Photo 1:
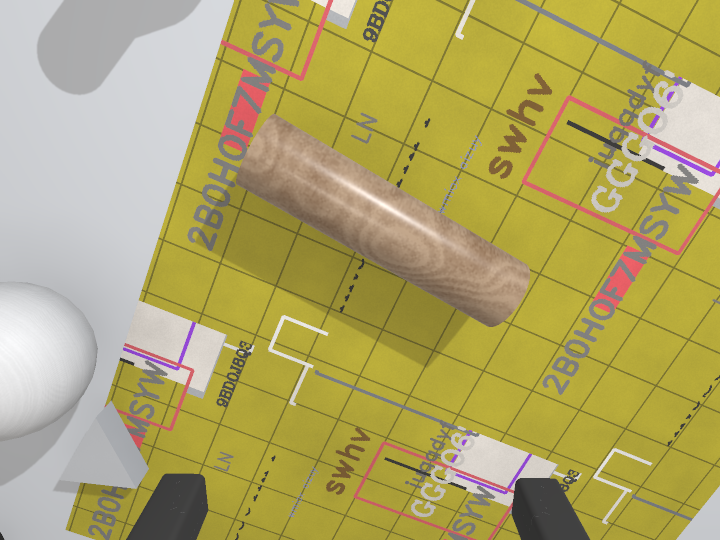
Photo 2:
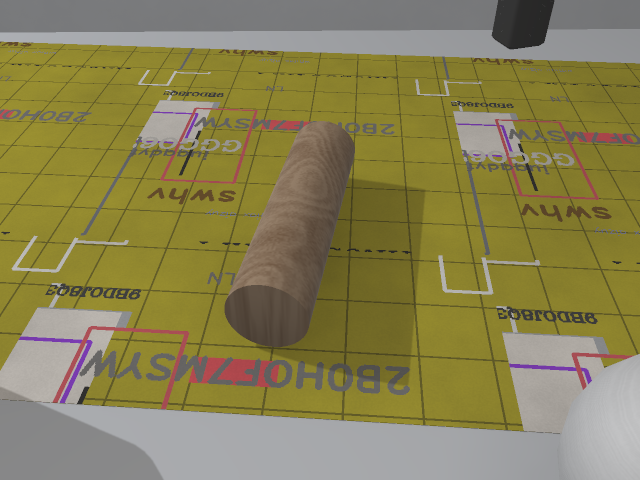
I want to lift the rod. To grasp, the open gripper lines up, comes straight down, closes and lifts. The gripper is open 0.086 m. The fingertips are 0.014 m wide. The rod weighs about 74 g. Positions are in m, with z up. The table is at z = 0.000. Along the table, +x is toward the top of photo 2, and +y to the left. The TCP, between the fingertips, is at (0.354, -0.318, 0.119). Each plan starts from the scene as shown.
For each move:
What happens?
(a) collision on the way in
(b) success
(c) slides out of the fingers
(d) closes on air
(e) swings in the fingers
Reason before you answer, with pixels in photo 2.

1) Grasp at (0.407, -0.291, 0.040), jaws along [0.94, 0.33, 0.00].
Open fingertips: (331, 83) and (393, 156)
Their height above the table: 0.040 m
Way in: clear.
Between the pads: nothing. They close 0.010 m short of it.
Answer: d

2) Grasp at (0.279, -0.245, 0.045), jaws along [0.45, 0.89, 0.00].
Open fingertips: (156, 233) and (357, 306)
Their height above the table: 0.045 m
Way in: clear.
Between the pads: nothing. They close 0.011 m short of it.
Answer: d

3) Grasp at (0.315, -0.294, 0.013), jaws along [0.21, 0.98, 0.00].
Open fingertips: (278, 255) and (470, 283)
Their height above the table: 0.013 m
Way in: a finger hits the rod at (277, 211).
Answer: a
